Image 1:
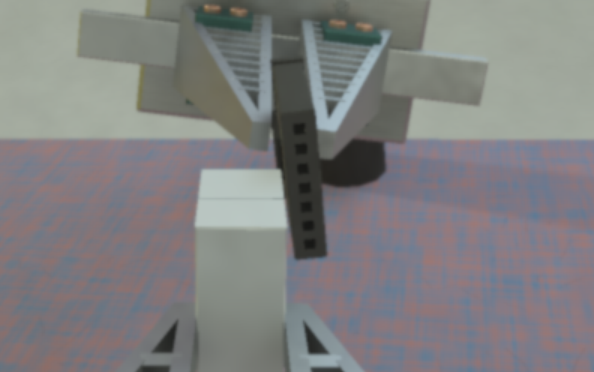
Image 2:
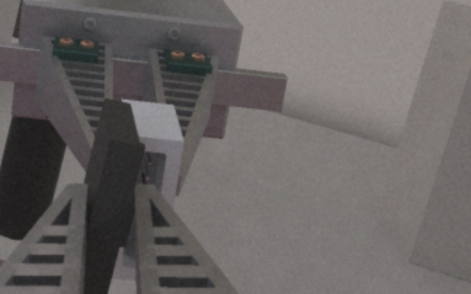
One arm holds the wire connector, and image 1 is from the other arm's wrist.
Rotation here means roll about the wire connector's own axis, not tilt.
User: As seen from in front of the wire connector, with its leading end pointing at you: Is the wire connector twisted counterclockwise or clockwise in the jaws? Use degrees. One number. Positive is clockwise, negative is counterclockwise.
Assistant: -12.9
